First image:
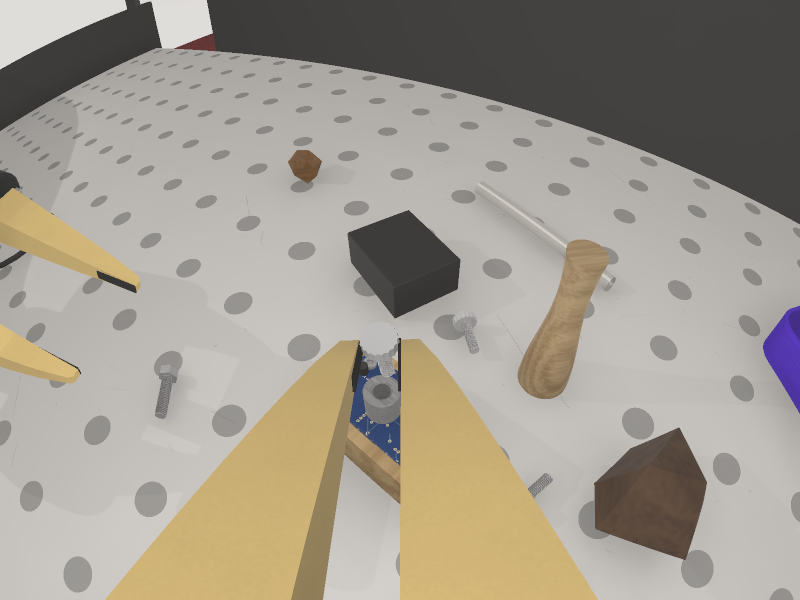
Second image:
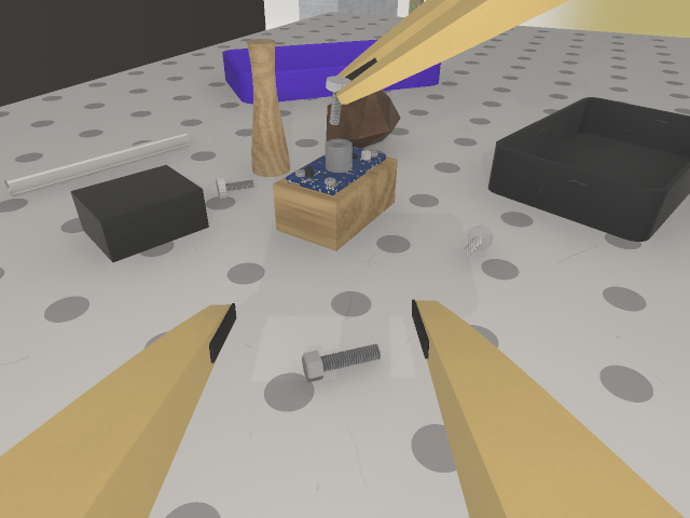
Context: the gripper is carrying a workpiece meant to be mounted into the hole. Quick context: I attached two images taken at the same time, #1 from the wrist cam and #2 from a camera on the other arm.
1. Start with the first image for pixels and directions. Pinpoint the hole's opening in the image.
(381, 390)

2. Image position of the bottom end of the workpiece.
(387, 370)

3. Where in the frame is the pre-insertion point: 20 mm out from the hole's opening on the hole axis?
(378, 357)

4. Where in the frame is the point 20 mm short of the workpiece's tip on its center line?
(379, 340)

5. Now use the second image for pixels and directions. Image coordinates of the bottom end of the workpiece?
(334, 123)

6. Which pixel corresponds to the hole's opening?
(338, 143)

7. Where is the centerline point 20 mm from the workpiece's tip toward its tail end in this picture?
(339, 82)

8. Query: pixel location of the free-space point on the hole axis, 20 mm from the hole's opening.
(338, 103)

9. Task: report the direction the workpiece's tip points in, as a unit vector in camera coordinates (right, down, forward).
[-0.13, 0.79, 0.60]

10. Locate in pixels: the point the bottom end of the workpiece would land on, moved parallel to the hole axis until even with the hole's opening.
(334, 141)

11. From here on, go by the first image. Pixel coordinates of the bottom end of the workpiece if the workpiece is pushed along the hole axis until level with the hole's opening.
(388, 386)

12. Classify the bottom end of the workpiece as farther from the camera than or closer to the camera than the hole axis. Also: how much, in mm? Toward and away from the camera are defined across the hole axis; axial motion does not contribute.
farther, 1.5 mm

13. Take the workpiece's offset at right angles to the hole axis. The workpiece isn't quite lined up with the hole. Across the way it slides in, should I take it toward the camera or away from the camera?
toward

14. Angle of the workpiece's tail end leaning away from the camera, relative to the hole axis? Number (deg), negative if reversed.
-6
